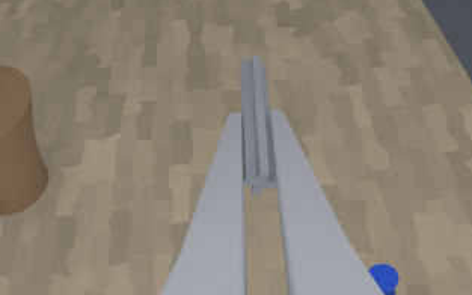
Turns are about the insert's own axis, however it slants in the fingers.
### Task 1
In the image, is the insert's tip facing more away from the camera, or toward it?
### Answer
Away

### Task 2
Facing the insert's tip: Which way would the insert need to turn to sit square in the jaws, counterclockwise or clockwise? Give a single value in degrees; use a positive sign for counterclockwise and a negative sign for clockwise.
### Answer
-18.9
